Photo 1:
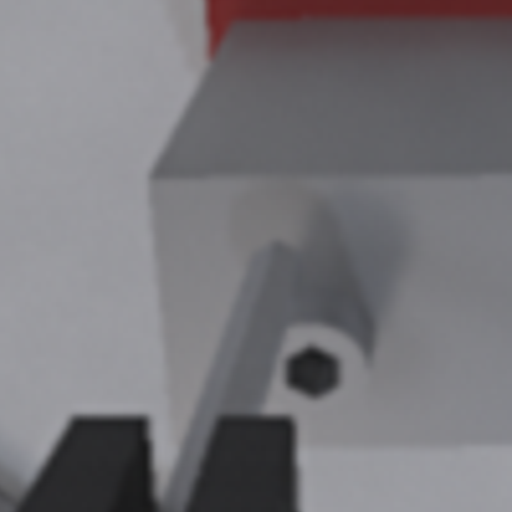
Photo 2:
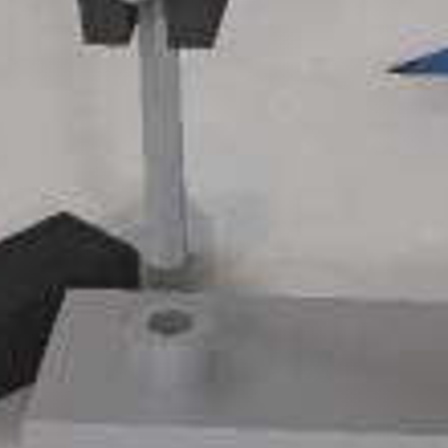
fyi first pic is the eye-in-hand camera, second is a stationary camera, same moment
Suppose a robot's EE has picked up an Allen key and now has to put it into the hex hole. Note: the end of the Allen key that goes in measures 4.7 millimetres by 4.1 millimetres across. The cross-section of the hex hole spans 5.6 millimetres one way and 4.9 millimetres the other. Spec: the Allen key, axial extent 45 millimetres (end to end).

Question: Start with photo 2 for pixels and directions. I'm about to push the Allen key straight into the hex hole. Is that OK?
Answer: Not yet. Move the Allen key 11.6 mm toward the viewer. Then slide it straight in.

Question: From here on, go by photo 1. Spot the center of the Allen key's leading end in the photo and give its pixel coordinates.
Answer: [278, 262]

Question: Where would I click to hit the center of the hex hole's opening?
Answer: [312, 372]

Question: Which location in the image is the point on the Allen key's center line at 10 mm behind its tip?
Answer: [255, 332]

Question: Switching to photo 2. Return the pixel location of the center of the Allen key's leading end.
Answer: [167, 260]

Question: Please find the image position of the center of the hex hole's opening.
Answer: [170, 322]

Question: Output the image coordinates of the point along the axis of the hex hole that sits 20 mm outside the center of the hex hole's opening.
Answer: [164, 165]

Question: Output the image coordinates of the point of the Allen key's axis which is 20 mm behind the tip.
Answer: [161, 106]

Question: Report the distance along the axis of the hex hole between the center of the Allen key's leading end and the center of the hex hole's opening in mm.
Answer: 1.1 mm

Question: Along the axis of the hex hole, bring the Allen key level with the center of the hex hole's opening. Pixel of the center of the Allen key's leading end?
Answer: [167, 269]

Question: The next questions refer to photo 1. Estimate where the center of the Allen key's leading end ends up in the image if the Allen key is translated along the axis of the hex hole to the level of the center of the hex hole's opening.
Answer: [281, 255]

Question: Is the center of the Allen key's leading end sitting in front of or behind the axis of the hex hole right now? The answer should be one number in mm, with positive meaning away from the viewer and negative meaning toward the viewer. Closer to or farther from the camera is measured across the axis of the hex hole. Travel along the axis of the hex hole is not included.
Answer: -10.3

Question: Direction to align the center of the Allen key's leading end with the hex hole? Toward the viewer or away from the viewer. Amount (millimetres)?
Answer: 10.3 mm away

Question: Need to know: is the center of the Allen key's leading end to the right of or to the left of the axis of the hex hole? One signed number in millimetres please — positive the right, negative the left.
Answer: -5.4

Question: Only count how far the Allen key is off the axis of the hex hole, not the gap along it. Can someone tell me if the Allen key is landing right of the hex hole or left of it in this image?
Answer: It's landing left of it.

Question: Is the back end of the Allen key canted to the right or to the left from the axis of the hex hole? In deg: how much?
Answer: 0 degrees

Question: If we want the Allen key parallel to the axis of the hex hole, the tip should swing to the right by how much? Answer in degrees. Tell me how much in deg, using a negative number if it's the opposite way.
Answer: 0
